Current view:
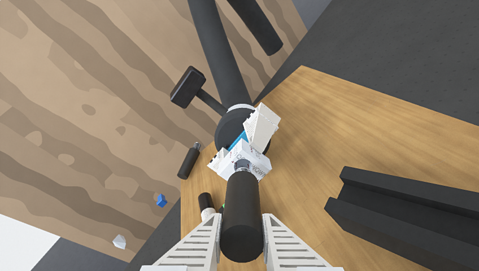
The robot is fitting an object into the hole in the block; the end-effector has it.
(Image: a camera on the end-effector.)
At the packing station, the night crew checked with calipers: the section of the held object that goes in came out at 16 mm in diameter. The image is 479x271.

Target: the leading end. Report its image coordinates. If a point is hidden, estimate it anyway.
(242, 175)

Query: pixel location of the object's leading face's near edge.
(242, 167)

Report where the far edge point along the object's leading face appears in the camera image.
(243, 182)

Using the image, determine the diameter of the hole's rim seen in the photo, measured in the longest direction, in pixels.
19 px

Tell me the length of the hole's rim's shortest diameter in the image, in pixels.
16 px

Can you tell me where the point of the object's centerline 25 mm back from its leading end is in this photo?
(242, 188)

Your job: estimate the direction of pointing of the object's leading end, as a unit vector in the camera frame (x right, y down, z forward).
[0.02, -0.23, 0.97]

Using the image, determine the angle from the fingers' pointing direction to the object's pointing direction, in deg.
9°

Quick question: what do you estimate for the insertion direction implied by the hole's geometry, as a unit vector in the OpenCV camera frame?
[0.01, -0.34, 0.94]

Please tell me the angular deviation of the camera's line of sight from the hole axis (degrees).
28°

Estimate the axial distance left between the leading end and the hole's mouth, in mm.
11.6 mm

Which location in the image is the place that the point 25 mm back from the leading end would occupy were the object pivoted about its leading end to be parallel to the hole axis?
(243, 192)

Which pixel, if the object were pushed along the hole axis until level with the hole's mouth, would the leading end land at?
(242, 168)

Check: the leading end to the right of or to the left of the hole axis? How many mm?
Left, 0.2 mm

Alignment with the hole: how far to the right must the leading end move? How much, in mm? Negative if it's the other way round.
+0.2

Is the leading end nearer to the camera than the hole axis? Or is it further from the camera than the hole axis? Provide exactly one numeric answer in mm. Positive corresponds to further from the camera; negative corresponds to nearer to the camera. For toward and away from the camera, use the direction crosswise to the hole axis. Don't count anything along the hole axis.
+1.7

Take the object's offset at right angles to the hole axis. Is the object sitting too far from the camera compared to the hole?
Yes

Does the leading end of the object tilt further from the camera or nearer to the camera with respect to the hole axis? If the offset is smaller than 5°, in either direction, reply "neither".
Further

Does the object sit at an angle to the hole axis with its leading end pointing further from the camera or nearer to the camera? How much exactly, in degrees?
Further, 7°
